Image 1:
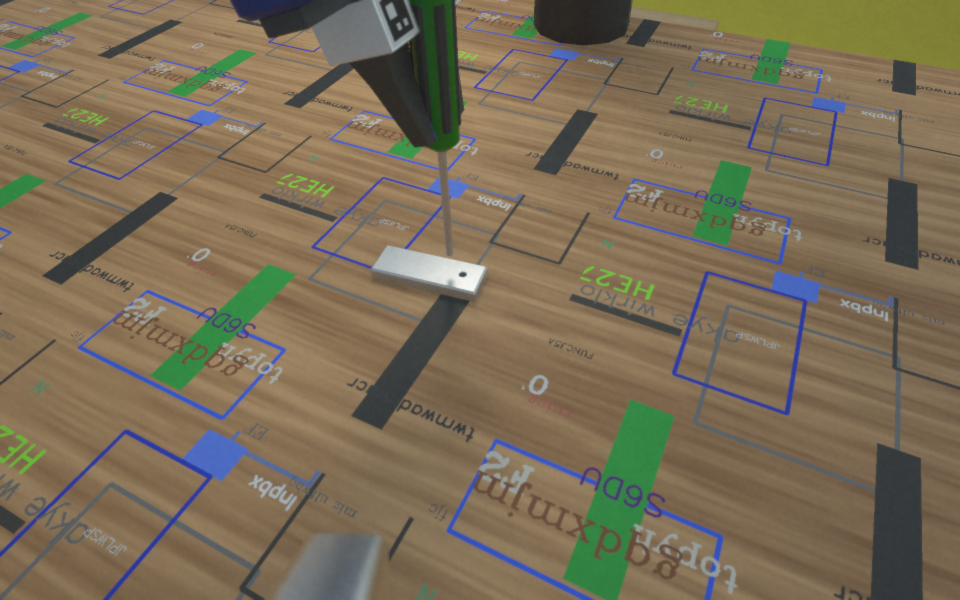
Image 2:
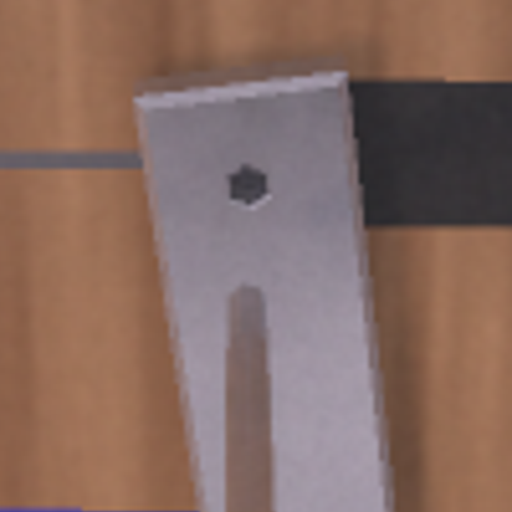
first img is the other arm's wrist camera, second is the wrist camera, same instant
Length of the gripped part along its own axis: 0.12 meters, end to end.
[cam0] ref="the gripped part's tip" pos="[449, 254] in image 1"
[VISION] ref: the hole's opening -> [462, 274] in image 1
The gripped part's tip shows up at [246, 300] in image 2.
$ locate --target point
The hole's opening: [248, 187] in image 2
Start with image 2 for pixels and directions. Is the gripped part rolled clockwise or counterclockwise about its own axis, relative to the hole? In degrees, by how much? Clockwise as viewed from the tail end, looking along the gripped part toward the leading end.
Unclear from this view: somewhere between 21 degrees clockwise and 13 degrees counterclockwise. I'd look again from closer, or from another side.
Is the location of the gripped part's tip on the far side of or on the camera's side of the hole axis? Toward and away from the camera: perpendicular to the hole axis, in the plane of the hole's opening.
far side
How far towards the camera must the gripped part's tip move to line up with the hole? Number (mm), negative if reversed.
6.5
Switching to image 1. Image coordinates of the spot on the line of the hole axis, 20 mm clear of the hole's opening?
[460, 243]
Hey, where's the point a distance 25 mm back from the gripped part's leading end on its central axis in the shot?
[446, 212]
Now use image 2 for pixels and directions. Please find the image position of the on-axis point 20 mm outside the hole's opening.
[249, 277]
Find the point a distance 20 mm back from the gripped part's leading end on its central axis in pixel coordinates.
[248, 408]
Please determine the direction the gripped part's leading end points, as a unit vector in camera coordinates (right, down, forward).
[-0.01, -0.40, 0.92]
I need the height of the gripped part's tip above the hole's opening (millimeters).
10.5
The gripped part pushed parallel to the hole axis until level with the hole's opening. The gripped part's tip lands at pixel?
[246, 253]
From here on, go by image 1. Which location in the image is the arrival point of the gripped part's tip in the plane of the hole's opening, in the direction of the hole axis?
[451, 270]
